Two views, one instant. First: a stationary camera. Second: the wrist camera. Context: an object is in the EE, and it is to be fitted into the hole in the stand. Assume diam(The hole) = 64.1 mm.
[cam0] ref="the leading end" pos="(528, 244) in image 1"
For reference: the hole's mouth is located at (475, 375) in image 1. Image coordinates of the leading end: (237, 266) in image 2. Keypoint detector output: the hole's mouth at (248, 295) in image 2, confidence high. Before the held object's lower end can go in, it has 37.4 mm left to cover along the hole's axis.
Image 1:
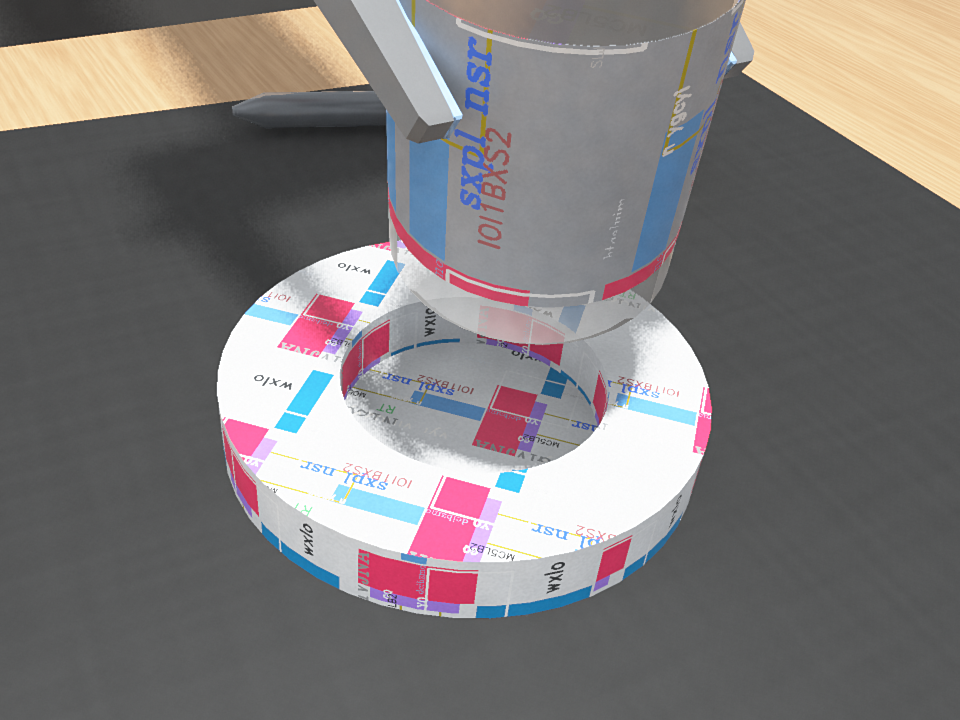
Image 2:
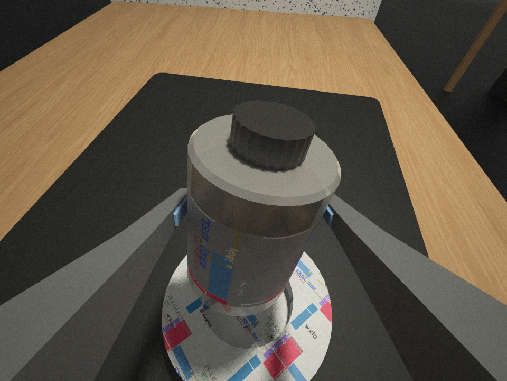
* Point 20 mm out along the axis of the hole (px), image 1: (482, 308)
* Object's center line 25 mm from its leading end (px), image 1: (540, 151)
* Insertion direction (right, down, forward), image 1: [-0.08, 0.77, 0.63]
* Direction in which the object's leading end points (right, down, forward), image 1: [-0.06, 0.64, 0.77]
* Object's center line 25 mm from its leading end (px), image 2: (244, 241)
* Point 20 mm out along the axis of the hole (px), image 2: (248, 285)
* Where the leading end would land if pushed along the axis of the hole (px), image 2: (238, 288)
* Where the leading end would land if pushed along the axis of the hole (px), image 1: (511, 377)
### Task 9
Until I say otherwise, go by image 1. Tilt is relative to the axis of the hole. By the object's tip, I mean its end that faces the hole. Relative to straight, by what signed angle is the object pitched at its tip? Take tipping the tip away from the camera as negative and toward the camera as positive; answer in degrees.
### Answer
-11°
